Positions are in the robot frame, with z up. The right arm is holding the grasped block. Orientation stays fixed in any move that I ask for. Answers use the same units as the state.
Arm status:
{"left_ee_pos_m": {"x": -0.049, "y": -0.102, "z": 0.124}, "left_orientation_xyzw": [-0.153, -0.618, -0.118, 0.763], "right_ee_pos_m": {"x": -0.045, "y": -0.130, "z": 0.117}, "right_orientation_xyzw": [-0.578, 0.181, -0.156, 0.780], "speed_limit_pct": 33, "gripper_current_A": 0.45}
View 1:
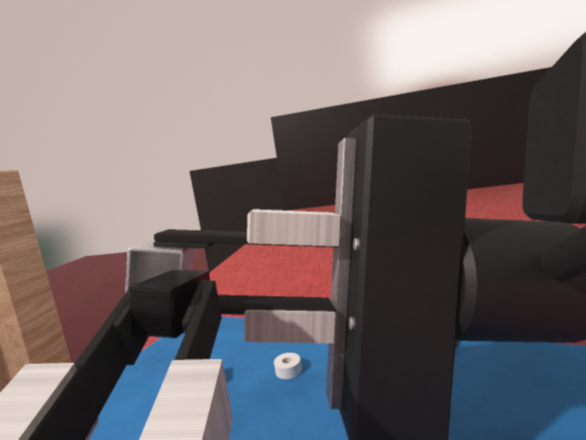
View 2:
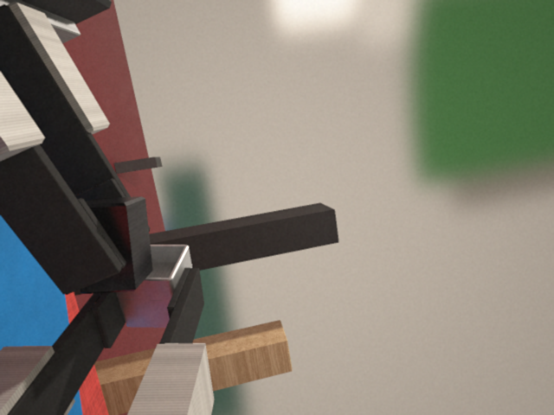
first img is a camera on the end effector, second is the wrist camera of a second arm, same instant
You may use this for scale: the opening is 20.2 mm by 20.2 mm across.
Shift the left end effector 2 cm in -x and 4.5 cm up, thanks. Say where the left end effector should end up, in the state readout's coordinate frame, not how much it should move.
{"x": -0.069, "y": -0.102, "z": 0.169}
